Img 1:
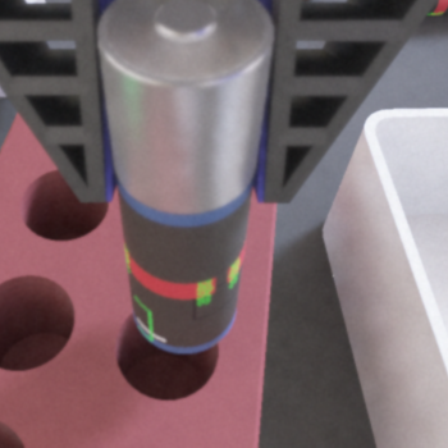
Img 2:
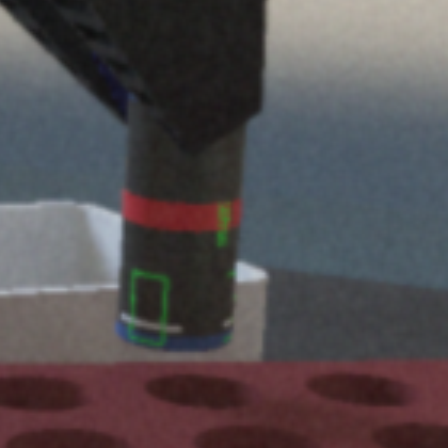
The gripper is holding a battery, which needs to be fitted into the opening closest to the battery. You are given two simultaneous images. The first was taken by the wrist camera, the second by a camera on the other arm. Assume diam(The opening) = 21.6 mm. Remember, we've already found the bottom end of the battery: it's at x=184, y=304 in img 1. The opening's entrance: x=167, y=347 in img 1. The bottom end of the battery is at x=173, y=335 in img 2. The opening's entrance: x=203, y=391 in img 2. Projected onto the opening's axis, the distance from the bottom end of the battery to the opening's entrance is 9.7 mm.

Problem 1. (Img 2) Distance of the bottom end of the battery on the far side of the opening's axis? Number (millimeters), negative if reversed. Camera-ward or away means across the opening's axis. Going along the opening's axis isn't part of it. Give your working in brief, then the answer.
Img 2: tip at x=173, y=335, opening at x=203, y=391
Img 1: tip at x=184, y=304, opening at x=167, y=347
Let g be the gap along the axis, d the offset away from img 2's camera, and s the offset to the right in img 2
s ≈ -6.0 mm
In img 2 it looks 9.4 mm out along the axis: 0.96 g + 0.27 d = 9.4
In img 1 it looks 2.7 mm across the axis (right is positive): 0.92 d - 0.39 s = 2.7
Solving: g = 9.7 mm, d = 0.4 mm
=> 0.4
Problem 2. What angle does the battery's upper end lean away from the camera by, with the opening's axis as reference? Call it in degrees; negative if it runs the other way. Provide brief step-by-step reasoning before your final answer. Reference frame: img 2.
If it were straight, the battery would be seen about 76° from end-on
It's seen about 73° from end-on
Its upper end leans 76 - 73 = 3° closer to the camera, so its tip points farther from the camera
=> -3
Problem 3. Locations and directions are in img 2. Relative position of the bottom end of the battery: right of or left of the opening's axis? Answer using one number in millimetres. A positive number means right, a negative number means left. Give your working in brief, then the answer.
Tip at x=173, y=335, opening at x=203, y=391
Gap along the axis ≈ 9.7 mm
Pushed straight in, it lands at x=170, y=388
Its miss has a component of 33.3 px left
Scale that way ≈ 5.57 px/mm
Offset = 33.3 / 5.57 = 6.0 mm
=> -6.0
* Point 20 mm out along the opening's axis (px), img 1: x=170, y=304
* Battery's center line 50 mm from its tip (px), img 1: x=184, y=137
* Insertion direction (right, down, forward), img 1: [-0.03, 0.65, 0.76]
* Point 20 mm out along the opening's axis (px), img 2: x=210, y=282
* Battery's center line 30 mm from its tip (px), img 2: x=184, y=172
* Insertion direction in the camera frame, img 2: [-0.06, 0.99, 0.11]
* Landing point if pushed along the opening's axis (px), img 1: x=181, y=324
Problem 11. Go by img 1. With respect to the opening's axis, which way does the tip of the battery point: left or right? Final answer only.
Right
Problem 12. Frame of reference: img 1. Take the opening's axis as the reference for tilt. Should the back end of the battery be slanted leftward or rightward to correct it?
It should be slanted rightward.
